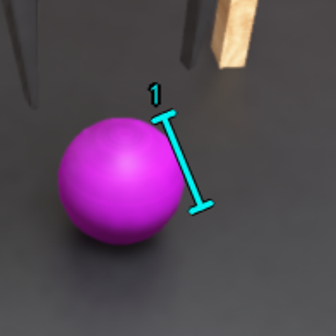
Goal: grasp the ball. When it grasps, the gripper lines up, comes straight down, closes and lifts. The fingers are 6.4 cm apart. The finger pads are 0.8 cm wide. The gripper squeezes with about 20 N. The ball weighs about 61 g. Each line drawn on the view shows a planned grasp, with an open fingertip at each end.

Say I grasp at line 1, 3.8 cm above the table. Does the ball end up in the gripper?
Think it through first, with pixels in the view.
Open fingertips: (163, 116) and (201, 207)
Way in: clear.
The fingers overlap it by 0.6 cm from their tips.
They only catch its edge, so the first finger pushes it aside.
Answer: No
